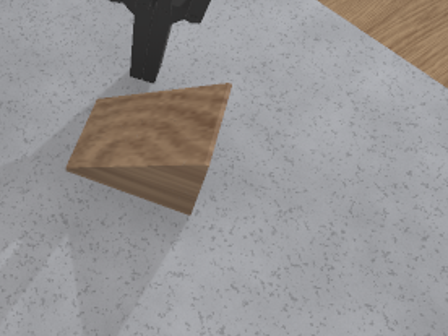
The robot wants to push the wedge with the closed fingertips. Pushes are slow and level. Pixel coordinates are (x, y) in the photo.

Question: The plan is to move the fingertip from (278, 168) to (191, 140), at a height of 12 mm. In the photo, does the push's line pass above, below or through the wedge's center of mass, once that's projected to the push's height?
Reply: Above it

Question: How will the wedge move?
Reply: It slides, and turns counterclockwise by about 10° (seen from above).
